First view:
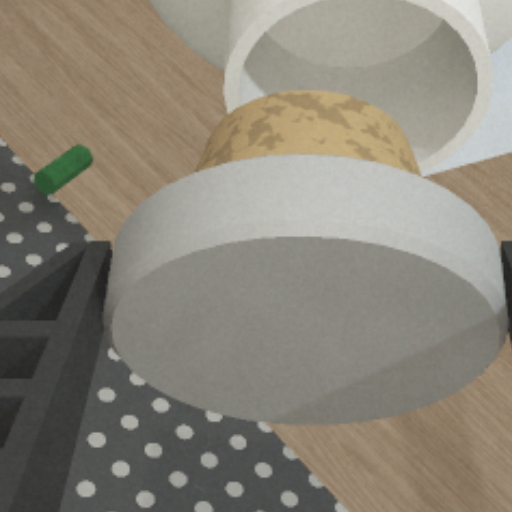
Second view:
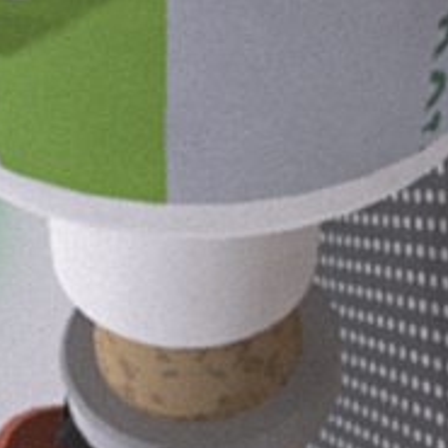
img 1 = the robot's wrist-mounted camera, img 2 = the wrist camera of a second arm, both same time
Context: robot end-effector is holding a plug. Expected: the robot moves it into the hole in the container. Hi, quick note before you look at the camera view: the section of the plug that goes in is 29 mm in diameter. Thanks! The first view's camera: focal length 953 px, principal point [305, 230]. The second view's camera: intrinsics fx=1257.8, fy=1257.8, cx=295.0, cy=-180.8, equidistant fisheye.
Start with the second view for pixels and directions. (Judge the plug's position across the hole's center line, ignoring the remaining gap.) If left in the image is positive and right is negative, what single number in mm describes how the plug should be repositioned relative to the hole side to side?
+0.6 mm
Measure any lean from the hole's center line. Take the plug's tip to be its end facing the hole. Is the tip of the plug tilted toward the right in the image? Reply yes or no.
no
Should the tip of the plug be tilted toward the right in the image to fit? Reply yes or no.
yes
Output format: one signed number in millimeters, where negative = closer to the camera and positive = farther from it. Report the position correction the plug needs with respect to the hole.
-6.1
